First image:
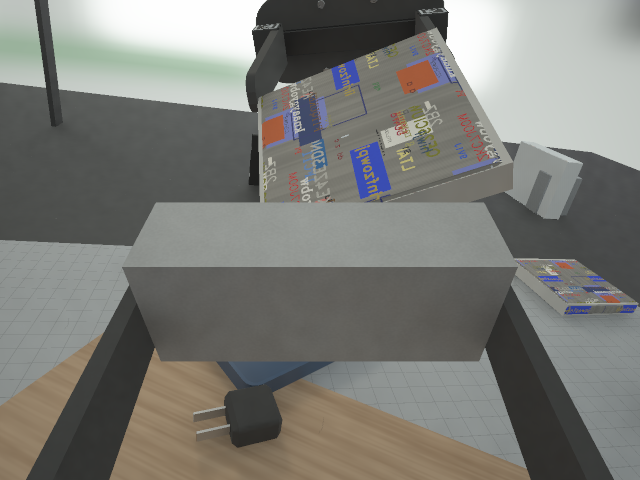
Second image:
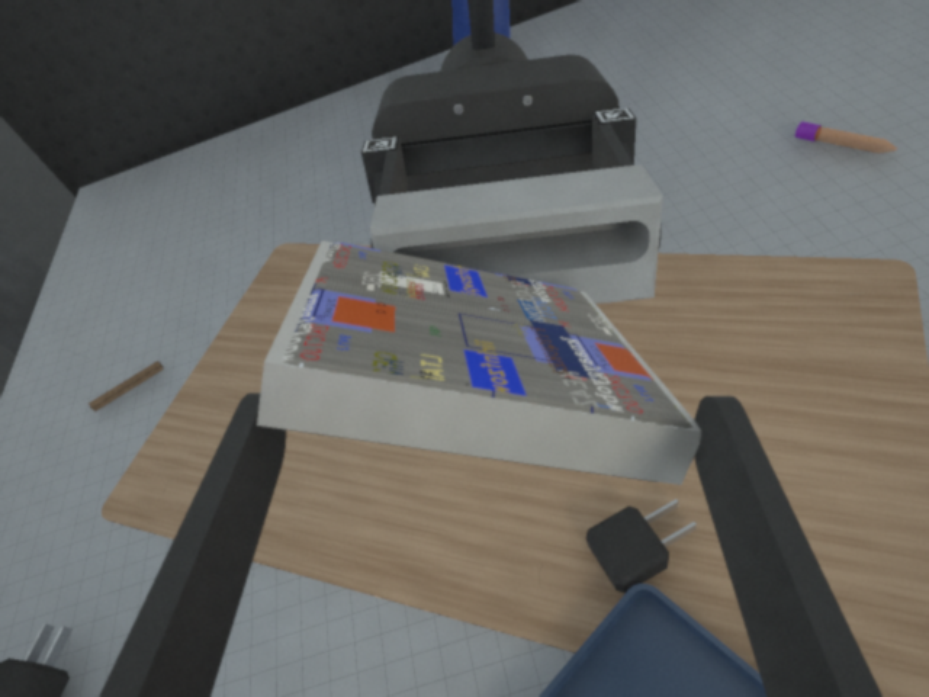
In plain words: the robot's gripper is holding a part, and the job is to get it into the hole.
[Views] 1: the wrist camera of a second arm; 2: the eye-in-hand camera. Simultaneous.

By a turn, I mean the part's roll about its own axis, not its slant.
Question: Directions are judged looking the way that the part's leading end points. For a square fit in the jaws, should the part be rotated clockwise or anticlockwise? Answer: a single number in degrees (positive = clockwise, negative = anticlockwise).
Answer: -13.7
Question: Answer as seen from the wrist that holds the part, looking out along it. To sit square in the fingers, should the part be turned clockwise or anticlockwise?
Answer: Anticlockwise
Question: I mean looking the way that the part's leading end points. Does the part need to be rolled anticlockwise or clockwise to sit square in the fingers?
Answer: Anticlockwise
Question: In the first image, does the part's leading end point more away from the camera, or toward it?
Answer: Toward
